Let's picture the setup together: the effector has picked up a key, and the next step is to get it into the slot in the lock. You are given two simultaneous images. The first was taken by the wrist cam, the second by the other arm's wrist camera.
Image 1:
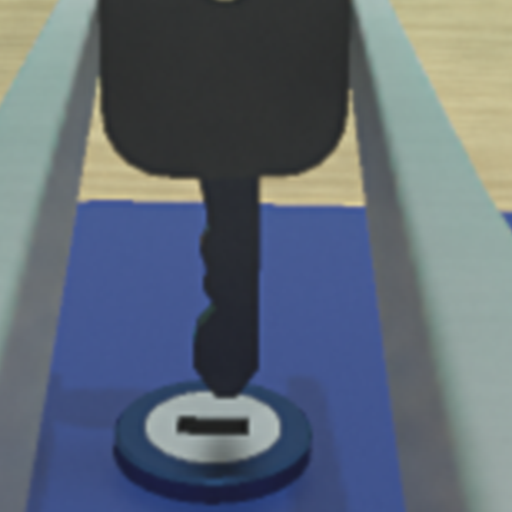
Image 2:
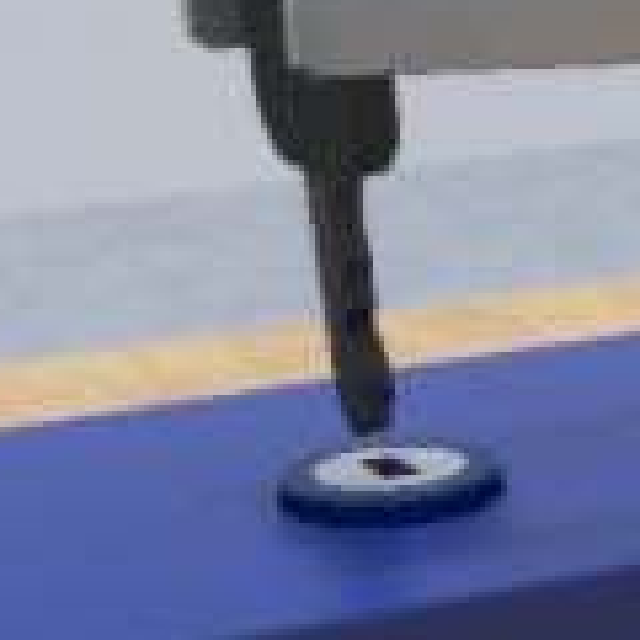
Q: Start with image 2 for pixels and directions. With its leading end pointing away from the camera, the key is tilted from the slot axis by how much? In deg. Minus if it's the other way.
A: +3

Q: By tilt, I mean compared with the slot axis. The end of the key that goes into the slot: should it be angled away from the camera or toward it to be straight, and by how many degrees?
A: Toward the camera, 3°

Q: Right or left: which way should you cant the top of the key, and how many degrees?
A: Right, 4 degrees

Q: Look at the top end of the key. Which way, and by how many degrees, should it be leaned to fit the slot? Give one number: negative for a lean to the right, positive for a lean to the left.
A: -4°

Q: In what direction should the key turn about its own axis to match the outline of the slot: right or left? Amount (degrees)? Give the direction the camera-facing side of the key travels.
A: left, 1 degree

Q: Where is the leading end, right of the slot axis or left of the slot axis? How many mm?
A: left, 1.3 mm

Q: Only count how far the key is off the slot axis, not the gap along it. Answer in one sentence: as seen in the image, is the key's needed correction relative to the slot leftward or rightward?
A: Its needed correction is rightward.

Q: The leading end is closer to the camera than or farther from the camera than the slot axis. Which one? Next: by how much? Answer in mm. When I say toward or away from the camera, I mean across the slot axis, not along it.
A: farther, 0.7 mm

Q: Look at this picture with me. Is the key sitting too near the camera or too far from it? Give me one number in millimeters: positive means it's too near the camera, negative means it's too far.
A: -0.7 mm
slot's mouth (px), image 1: (213, 426)
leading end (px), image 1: (226, 392)
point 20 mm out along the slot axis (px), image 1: (216, 222)
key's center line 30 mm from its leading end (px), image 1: (225, 73)
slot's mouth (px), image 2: (389, 467)
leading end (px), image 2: (370, 431)
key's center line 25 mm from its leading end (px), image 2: (325, 117)
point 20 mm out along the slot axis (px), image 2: (370, 215)
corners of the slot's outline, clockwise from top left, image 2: (356, 461), (393, 455), (423, 473), (385, 479)
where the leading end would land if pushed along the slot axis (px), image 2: (372, 466)
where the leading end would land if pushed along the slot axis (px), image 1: (225, 420)
